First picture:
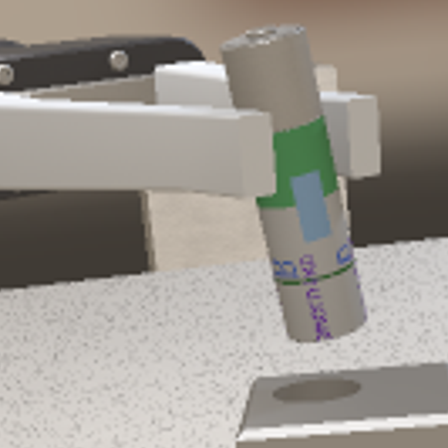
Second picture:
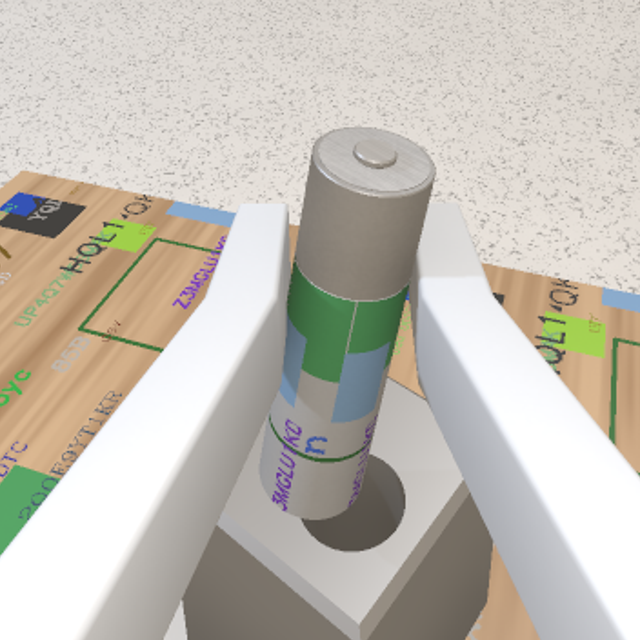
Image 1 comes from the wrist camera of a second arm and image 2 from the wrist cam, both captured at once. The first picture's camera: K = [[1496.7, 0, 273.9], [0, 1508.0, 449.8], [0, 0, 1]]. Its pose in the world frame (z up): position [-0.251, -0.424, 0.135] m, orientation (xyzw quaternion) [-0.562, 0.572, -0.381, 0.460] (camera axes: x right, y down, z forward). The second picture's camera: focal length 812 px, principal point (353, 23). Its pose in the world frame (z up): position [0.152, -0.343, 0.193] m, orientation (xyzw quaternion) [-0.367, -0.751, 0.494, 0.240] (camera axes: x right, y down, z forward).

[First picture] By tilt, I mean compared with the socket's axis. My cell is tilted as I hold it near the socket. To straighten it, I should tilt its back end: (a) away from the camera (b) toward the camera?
a

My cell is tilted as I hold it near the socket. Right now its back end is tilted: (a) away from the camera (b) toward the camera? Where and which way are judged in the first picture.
b

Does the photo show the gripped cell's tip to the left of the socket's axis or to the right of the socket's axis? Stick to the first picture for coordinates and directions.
right

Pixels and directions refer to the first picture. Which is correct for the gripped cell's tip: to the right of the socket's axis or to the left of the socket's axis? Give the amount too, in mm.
right, 3.6 mm

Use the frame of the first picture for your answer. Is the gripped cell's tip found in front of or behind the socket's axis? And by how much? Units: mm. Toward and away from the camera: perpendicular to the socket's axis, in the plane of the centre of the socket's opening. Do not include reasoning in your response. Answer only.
behind, 7.3 mm

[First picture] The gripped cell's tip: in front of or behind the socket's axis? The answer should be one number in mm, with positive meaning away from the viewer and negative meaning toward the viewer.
7.3

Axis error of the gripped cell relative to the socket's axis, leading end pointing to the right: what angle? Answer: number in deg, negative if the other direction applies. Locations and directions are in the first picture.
7
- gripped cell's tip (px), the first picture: (327, 328)
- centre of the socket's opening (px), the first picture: (317, 390)
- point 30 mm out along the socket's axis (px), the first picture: (304, 255)
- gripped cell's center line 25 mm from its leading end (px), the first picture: (303, 220)
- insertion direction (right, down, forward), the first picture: [0.10, 0.95, 0.29]
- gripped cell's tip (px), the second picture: (310, 471)
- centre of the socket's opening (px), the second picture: (351, 498)
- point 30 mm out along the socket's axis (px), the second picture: (351, 378)
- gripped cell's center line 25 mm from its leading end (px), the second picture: (332, 364)
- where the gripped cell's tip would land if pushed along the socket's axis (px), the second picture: (312, 518)
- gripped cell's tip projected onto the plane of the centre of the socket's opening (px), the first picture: (332, 380)

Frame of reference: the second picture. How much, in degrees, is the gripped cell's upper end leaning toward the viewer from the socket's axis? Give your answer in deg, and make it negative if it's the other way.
0

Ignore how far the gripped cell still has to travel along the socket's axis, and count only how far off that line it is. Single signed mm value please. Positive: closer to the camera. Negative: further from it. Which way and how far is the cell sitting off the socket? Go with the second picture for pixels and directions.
3.6
